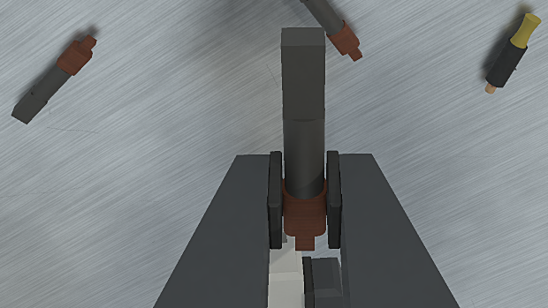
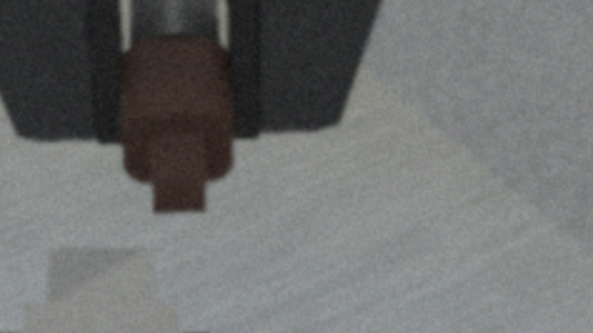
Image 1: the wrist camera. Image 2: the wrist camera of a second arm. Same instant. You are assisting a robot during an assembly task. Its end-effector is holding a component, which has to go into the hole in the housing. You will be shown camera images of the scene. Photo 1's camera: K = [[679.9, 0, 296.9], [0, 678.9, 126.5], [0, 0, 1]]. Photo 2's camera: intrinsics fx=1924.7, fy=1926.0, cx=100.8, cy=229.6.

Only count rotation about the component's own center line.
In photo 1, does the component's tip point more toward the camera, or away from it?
away
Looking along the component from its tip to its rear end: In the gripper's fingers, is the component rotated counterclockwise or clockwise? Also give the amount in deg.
0°
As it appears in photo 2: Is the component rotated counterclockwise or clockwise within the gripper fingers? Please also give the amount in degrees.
0°
